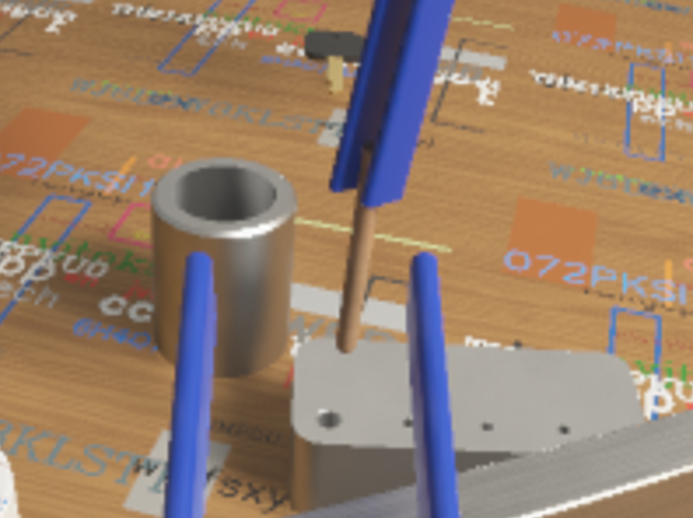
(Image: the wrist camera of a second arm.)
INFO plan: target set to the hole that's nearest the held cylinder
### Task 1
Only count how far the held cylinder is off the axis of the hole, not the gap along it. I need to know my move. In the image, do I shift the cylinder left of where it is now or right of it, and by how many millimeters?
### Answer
Left of it, 2 mm
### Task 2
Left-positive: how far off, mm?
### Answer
-2 mm
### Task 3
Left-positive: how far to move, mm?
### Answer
2 mm
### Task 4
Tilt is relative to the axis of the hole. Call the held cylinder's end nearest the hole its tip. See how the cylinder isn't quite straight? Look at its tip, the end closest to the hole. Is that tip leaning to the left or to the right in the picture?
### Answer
Left
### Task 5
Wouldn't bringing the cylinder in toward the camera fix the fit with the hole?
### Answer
Yes
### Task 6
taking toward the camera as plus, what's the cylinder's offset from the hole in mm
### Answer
-3 mm
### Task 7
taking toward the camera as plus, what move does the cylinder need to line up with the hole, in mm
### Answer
+3 mm
